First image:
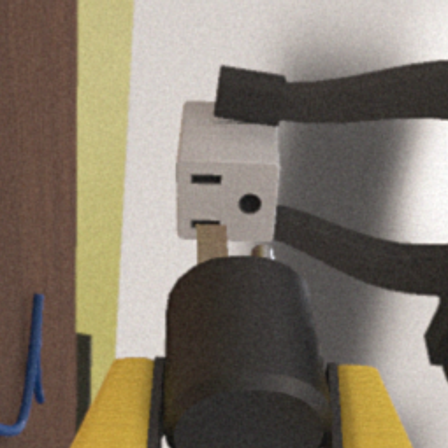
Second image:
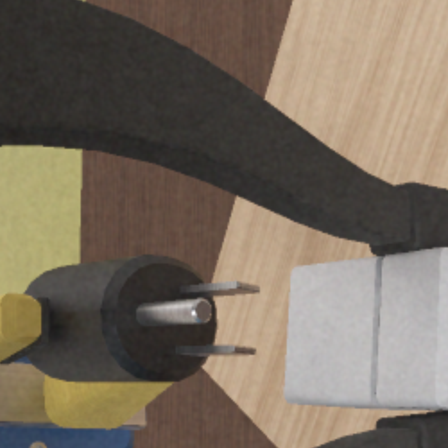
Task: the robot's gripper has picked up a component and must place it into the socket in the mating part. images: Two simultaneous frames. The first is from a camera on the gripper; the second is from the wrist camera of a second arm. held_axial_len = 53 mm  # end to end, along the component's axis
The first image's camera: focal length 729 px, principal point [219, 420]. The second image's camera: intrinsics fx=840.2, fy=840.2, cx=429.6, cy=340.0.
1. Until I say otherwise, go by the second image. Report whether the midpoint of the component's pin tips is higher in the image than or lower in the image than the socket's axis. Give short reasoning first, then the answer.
Leading end at [227, 314], socket at [340, 341]
Gap along the axis ≈ 29.4 mm
Pushed straight in, it lands at [334, 305]
Its miss has a component of 36.4 px up in the image
Scale that way ≈ 5.76 px/mm
Offset = 36.4 / 5.76 = 6.3 mm
=> higher
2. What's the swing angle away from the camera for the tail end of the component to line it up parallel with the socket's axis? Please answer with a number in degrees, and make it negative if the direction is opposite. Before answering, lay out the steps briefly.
Leading end at [227, 314]
50 mm back along its center line: [81, 324]
If it were straight, that would be at [91, 326]
The difference has a component of 10.5 px toward the camera
At about 4.08 px/mm, that's 10.5 / 4.08 = 2.6 mm
Its tail end leans asin(2.6 / 50) = 3° that way, so its leading end points away from the camera
=> 3
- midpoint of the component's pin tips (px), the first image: [234, 252]
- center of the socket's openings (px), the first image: [226, 203]
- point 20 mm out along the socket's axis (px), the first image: [225, 250]
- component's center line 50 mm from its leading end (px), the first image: [247, 422]
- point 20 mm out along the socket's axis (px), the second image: [264, 345]
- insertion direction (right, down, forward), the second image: [0.78, -0.03, -0.62]
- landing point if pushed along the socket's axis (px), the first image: [235, 181]
